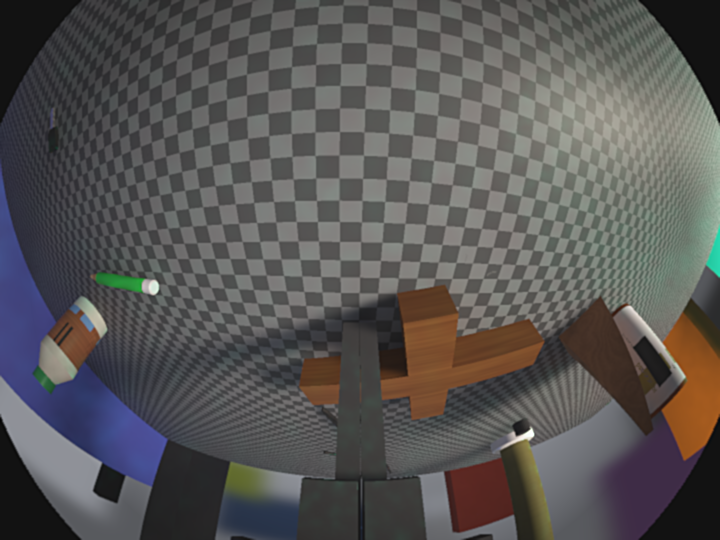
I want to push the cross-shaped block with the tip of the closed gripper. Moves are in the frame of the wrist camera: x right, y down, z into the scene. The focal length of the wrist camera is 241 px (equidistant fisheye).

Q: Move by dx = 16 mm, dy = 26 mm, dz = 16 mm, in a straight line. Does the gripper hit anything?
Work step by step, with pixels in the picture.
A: Path of the gripper's tip: (359, 333) to (383, 364)
Height above the table: 9 mm to 9 mm
After 20 mm, a finger hits the cross-shaped block at (389, 379).
Answer: Yes

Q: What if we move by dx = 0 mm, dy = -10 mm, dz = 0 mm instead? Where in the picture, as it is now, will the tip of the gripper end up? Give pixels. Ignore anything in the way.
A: (359, 316)
